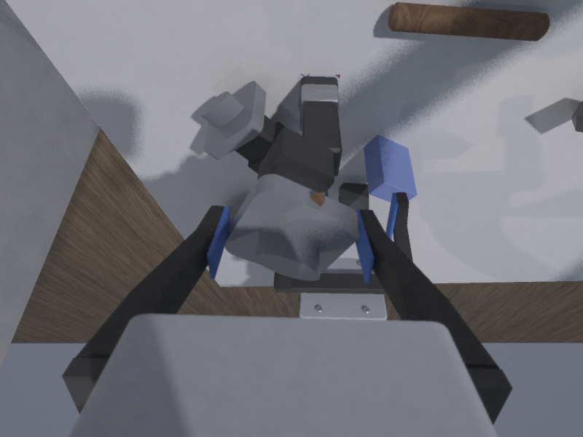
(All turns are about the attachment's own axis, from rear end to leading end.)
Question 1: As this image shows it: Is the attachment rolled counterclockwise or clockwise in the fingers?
clockwise
